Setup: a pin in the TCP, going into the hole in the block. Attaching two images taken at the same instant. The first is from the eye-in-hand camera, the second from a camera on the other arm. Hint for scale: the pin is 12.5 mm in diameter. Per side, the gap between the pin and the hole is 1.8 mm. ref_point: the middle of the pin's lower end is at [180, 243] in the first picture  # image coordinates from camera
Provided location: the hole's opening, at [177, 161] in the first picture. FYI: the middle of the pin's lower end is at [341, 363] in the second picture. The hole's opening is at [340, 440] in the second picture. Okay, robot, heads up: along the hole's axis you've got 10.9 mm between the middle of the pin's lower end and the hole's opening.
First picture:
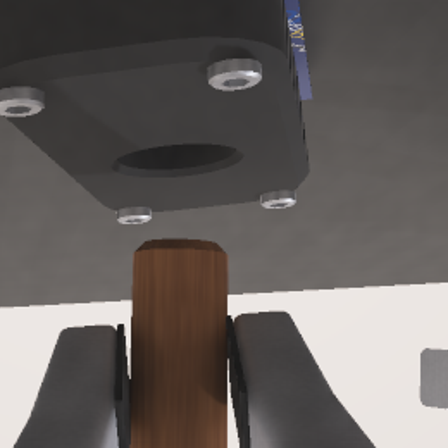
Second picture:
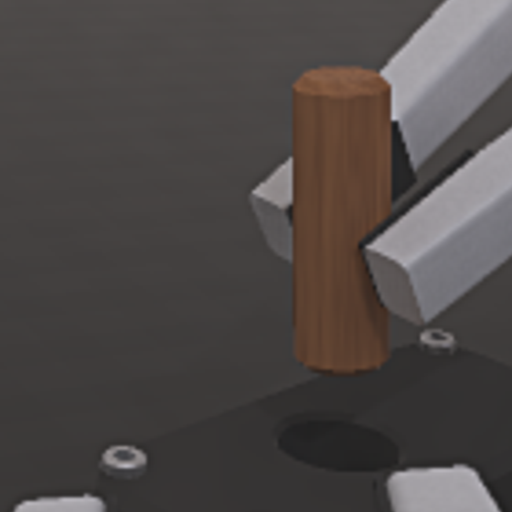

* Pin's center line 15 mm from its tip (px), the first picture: [178, 361]
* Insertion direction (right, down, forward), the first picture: [-0.07, -0.93, 0.35]
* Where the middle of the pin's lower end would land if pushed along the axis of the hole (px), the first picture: [173, 163]
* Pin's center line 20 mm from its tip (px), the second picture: [341, 215]
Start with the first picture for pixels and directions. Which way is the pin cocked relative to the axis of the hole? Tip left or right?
Right
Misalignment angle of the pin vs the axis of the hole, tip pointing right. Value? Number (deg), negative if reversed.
6
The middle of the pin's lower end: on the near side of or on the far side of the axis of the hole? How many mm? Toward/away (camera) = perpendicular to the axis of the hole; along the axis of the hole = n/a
Far side, 0.8 mm
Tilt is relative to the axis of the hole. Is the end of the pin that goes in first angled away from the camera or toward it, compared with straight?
toward
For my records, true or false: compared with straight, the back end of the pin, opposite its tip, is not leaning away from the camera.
False
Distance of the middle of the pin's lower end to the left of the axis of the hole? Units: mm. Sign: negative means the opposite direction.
0.5
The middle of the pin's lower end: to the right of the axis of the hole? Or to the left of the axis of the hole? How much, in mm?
Left, 0.5 mm
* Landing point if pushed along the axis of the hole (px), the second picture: [333, 440]
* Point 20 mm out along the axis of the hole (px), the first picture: [190, 312]
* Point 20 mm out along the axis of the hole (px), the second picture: [356, 298]
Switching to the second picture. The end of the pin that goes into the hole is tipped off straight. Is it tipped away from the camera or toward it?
toward
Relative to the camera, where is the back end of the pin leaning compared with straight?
Away from the camera
